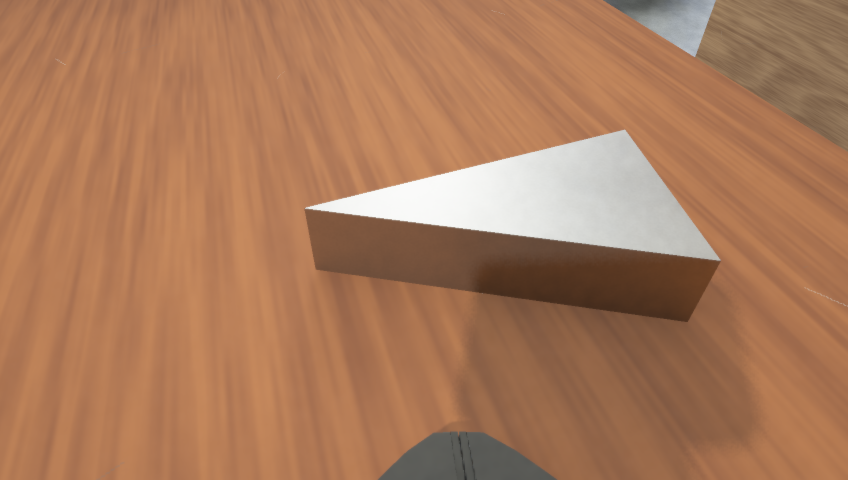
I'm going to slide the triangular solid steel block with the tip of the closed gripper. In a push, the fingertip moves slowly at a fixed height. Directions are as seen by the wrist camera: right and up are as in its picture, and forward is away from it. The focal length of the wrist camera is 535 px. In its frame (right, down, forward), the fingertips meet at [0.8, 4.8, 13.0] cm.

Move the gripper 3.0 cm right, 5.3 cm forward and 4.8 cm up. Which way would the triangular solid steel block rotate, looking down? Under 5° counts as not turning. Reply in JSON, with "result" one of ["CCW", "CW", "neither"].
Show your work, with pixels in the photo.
The push goes from [458, 438] to [535, 239].
In the photo, it goes mostly up.
The center of mass is at [543, 224].
The push's line passes through the center of mass.
Pushing up, through the center of mass, slides it with almost no turn.
Answer: {"result": "neither"}
